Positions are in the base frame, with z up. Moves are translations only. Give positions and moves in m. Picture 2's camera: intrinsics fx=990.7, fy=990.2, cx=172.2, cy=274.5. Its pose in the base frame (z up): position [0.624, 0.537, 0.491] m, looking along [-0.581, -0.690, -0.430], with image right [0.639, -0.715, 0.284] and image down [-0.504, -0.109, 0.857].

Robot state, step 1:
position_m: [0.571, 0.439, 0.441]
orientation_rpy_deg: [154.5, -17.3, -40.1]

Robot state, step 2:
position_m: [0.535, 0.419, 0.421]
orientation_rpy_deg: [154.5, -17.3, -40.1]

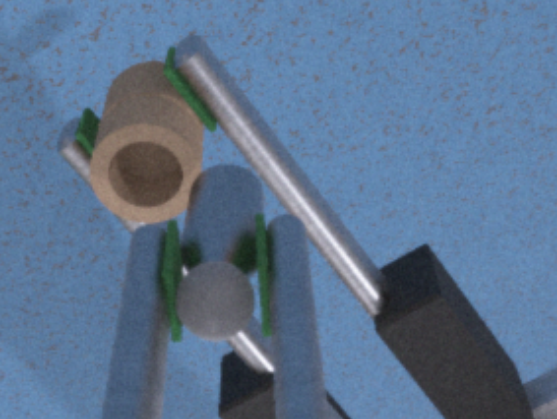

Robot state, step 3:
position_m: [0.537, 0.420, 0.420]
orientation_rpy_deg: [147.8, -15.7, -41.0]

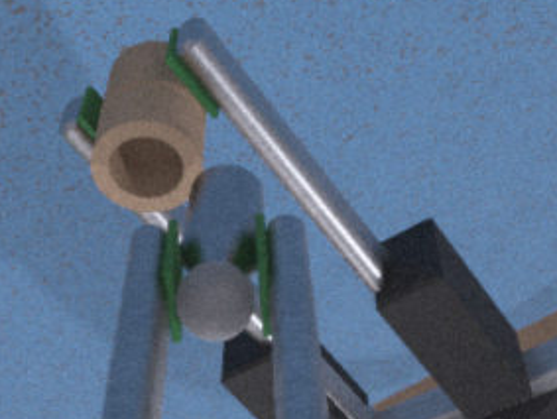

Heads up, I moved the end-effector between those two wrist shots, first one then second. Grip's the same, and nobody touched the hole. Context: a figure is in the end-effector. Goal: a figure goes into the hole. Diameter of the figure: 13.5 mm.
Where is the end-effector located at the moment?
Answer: [0.537, 0.420, 0.420]
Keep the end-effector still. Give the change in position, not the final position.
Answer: [0.000, 0.000, 0.000]
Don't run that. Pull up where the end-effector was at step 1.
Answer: [0.571, 0.439, 0.441]
